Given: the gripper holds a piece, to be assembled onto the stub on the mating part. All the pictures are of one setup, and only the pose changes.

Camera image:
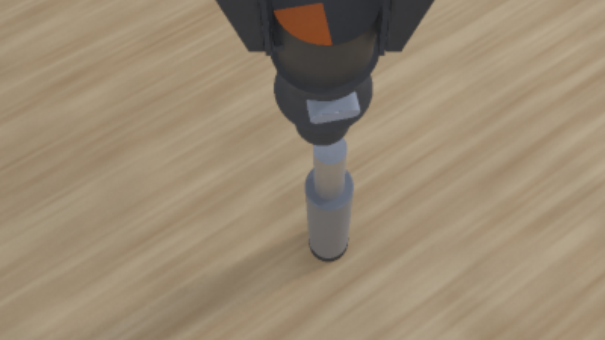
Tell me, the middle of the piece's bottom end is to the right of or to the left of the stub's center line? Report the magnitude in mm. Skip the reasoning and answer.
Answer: 2 mm left
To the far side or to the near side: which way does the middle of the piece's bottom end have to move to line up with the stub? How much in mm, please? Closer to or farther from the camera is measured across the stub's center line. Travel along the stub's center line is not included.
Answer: 1 mm to the far side
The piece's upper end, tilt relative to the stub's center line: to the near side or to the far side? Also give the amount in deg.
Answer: 0 degrees

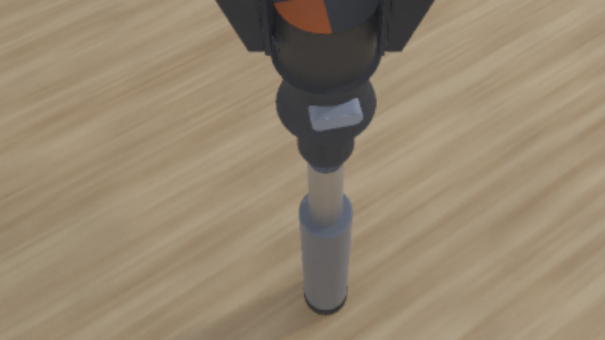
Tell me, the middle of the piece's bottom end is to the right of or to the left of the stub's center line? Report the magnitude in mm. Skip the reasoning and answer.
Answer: 0 mm
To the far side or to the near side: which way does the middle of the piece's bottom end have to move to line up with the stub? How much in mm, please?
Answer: 0 mm
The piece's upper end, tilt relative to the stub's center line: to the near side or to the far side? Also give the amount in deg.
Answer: 0 degrees

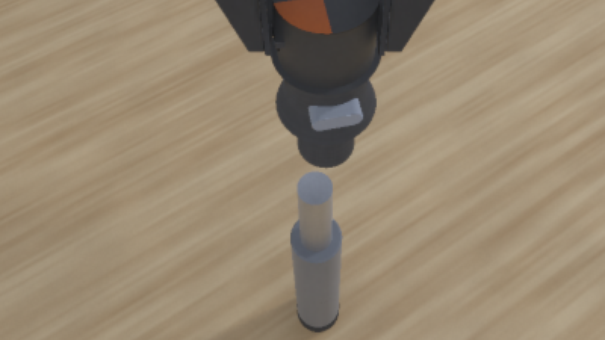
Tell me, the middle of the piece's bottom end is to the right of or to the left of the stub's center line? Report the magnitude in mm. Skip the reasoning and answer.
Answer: 3 mm right
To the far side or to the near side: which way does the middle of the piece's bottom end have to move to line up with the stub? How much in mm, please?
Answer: 2 mm to the near side
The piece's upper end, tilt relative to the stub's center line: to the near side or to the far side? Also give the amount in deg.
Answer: 0 degrees

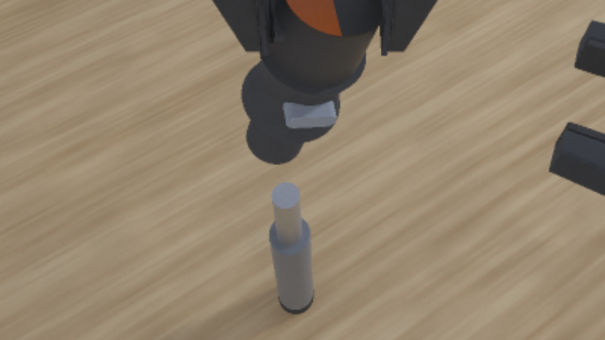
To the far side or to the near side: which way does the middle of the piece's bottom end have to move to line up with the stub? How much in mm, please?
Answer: 17 mm to the far side
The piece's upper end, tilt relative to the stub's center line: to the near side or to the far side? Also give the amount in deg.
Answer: 2 degrees to the near side

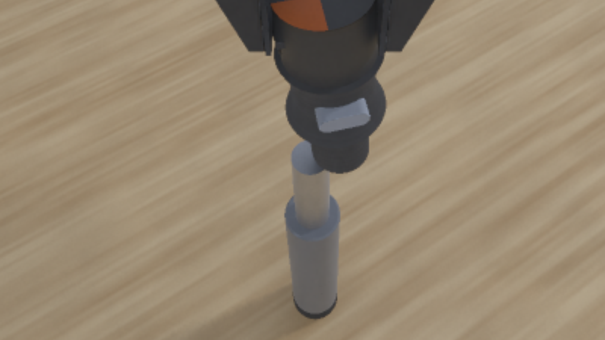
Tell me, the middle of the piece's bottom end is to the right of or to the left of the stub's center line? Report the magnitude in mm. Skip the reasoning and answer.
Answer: 7 mm right
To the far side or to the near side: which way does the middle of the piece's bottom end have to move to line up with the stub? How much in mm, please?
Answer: 1 mm to the near side
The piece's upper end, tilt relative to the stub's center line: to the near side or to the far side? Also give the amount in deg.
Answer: 2 degrees to the far side

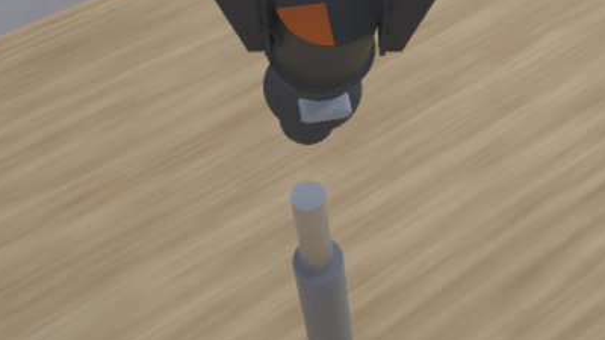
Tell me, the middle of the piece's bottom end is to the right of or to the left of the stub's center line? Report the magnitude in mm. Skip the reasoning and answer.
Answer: 3 mm right
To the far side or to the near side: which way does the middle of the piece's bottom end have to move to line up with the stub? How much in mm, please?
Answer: 3 mm to the near side
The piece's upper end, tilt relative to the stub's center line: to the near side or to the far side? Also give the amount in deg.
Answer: 19 degrees to the near side

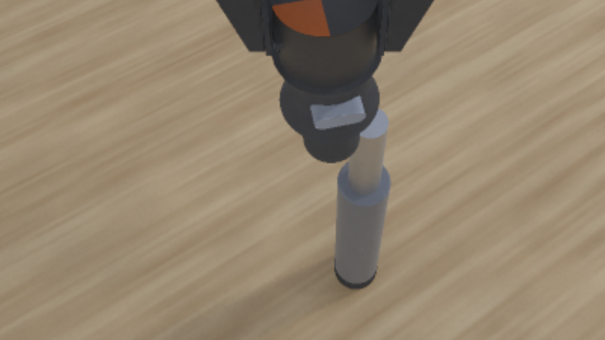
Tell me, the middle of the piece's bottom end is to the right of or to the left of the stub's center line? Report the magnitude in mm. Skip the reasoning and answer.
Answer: 9 mm left
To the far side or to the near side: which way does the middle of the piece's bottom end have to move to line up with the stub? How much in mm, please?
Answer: 8 mm to the far side
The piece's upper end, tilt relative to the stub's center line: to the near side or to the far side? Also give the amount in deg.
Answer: 2 degrees to the near side

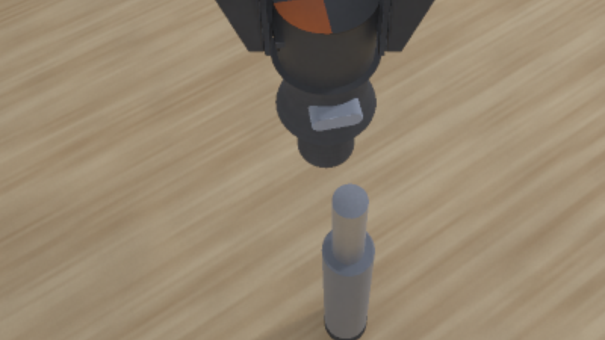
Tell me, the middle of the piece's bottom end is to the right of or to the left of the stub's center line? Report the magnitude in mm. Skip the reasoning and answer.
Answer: 6 mm left
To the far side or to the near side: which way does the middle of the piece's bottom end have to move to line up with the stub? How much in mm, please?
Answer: 7 mm to the near side
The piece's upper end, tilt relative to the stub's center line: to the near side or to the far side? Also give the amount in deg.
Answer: 0 degrees
